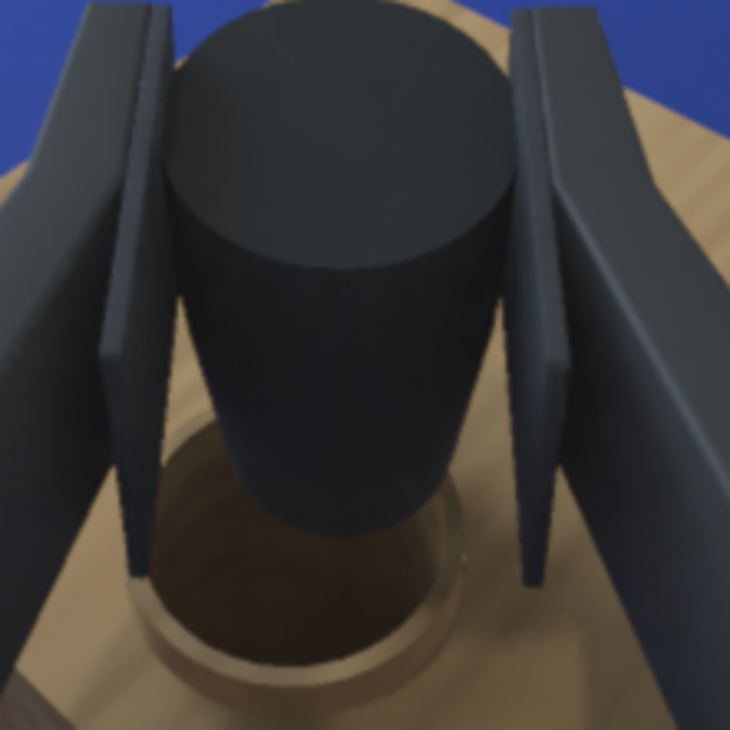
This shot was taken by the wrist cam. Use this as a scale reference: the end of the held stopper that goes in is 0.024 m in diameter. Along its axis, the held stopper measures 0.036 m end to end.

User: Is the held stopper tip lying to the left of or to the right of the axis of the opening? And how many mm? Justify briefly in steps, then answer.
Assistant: Tip at (340, 427), opening at (293, 522)
Gap along the axis ≈ 3.5 mm
Pushed straight in, it lands at (340, 457)
Its miss has a component of 48.8 px to the right
Scale that way ≈ 12.28 px/mm
Offset = 48.8 / 12.28 = 4.0 mm
=> right, 4.0 mm
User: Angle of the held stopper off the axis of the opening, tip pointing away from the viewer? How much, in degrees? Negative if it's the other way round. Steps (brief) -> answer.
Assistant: Tip at (340, 427)
30 mm back along its center line: (339, 179)
If it were straight, that would be at (336, 144)
The difference has a component of 32.9 px toward the viewer
At about 9.4 px/mm, that's 32.9 / 9.4 = 3.5 mm
Its top leans asin(3.5 / 30) = 7° that way, so its tip points away from the viewer
=> 7
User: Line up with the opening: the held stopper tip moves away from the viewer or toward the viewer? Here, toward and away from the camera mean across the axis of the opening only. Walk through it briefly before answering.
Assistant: Tip at (340, 427), opening at (293, 522)
Gap along the axis ≈ 3.5 mm
Pushed straight in, it lands at (340, 457)
Its miss has a component of 64.3 px away from the viewer
Scale that way ≈ 10.51 px/mm
Offset = 64.3 / 10.51 = 6.1 mm
=> toward
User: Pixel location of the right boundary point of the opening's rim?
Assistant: (445, 519)
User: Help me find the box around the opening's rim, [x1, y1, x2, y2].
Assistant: [140, 399, 446, 667]
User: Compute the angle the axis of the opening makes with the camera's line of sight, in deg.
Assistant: 37°
